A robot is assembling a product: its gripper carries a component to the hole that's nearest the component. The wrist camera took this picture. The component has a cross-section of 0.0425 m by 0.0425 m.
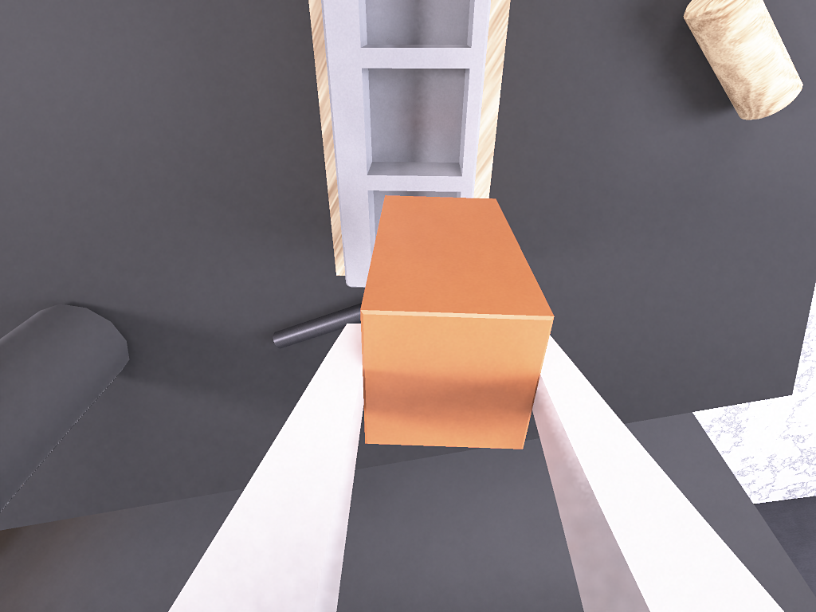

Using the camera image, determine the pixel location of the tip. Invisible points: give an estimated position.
(437, 247)
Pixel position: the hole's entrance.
(413, 234)
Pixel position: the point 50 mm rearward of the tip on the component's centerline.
(443, 312)
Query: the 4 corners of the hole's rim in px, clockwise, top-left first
(367, 190), (461, 191), (455, 273), (371, 271)
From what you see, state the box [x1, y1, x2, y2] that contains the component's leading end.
[386, 196, 493, 292]
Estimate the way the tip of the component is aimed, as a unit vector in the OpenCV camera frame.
[0.02, -0.51, 0.86]
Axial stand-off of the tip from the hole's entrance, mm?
34.9 mm
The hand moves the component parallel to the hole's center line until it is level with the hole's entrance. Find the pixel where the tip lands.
(435, 214)
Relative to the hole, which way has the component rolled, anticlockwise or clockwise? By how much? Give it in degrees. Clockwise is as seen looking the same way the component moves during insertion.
clockwise, 1°
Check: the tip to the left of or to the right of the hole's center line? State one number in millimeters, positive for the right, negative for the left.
10.5
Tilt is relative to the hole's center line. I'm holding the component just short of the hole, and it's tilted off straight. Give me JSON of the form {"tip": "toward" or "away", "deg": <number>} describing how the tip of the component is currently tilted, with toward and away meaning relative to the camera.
{"tip": "away", "deg": 3}
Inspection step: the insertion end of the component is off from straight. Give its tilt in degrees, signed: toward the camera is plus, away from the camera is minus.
-3°
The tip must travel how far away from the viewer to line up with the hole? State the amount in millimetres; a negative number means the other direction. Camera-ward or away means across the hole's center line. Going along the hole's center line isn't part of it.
10.1
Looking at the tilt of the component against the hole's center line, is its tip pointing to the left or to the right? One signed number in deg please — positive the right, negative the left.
-1
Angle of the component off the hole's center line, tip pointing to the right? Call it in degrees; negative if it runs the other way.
-1
